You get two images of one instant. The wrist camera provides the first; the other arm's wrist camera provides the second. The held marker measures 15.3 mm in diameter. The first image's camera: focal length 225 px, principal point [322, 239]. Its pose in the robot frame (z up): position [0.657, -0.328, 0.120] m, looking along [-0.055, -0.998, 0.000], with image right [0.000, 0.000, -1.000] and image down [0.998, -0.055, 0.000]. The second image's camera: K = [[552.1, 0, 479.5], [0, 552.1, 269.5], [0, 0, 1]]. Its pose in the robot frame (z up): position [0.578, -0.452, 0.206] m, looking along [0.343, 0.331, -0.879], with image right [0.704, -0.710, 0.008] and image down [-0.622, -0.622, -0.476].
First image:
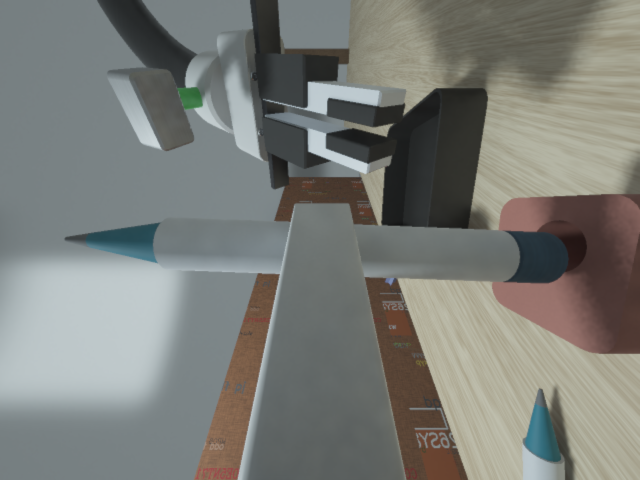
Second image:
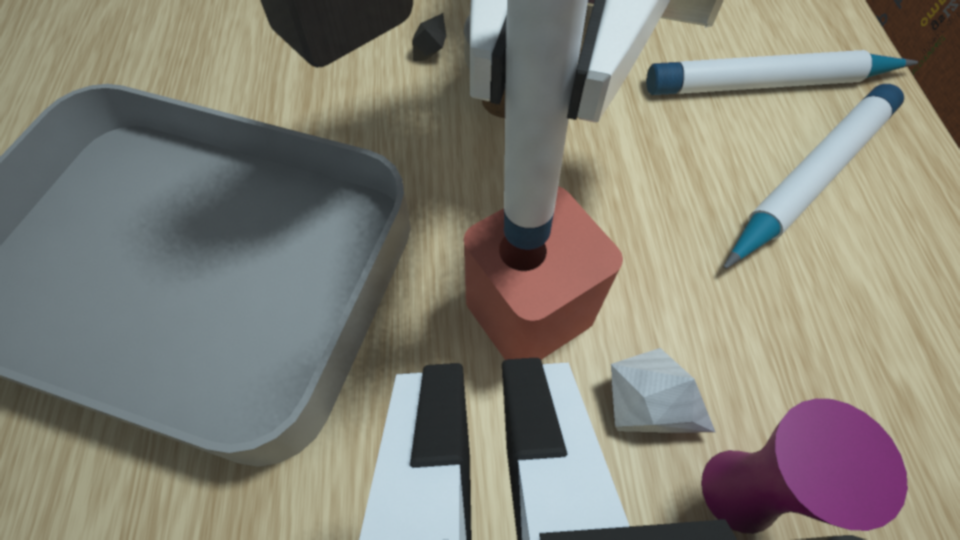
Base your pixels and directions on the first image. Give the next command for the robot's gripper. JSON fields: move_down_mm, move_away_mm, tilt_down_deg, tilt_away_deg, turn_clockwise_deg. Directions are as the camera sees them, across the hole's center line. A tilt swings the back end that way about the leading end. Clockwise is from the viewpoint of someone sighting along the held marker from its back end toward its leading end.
{"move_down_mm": -3.5, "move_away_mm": 1.9, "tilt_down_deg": 2, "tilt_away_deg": 1, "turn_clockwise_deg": 0}
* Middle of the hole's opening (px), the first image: [556, 246]
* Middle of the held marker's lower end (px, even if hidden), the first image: [543, 257]
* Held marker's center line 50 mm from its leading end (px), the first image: [376, 251]
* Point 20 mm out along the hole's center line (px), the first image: [491, 246]
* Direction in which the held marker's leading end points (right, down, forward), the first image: [1.00, 0.04, 0.01]
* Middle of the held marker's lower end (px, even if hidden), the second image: [527, 230]
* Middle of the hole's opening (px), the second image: [522, 250]
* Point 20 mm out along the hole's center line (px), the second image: [527, 216]
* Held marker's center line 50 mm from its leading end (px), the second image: [536, 123]
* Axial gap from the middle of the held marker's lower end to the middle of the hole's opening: 6.1 mm
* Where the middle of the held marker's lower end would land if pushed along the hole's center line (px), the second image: [525, 240]
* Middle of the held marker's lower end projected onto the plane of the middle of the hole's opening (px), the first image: [563, 257]
